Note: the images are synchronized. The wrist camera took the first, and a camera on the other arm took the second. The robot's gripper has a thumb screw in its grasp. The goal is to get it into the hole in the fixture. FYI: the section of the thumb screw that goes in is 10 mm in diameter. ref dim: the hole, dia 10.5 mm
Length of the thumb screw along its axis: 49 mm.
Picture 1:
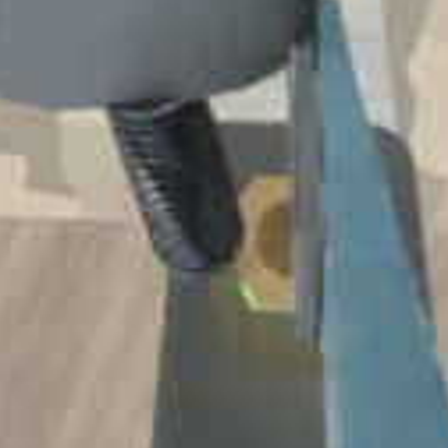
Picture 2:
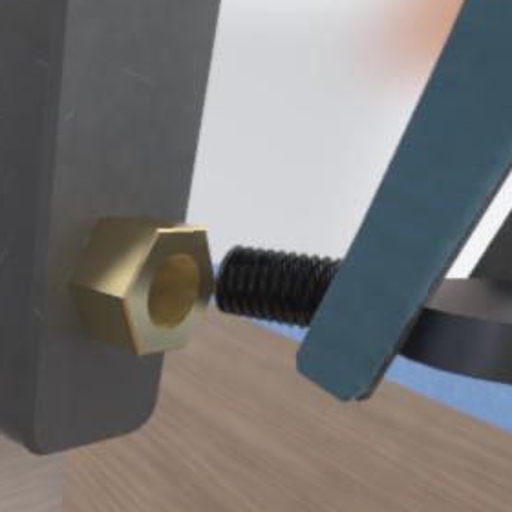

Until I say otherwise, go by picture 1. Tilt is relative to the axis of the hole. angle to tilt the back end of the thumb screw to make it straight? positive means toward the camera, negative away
-1.5°
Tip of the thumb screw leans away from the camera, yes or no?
Yes
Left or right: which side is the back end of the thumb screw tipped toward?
Left
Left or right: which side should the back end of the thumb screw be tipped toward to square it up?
Right
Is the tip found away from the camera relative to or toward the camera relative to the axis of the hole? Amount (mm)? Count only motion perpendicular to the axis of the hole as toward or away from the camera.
1.3 mm toward
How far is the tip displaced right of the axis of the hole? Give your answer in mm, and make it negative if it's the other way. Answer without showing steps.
-10.7
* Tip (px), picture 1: (200, 239)
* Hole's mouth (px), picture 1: (302, 237)
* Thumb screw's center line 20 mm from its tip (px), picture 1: (160, 114)
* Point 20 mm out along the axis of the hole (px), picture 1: (310, 108)
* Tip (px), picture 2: (229, 279)
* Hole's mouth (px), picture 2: (173, 292)
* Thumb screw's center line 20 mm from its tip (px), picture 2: (369, 302)
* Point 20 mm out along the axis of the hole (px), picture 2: (298, 326)
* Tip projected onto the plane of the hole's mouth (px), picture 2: (224, 278)
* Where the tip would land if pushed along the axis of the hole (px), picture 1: (200, 245)
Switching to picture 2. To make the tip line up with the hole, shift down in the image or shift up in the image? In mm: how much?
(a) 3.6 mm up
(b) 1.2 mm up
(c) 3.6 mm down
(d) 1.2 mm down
c
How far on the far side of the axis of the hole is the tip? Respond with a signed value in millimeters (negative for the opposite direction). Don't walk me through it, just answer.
+10.2
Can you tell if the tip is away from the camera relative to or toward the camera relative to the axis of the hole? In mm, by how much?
10.2 mm away
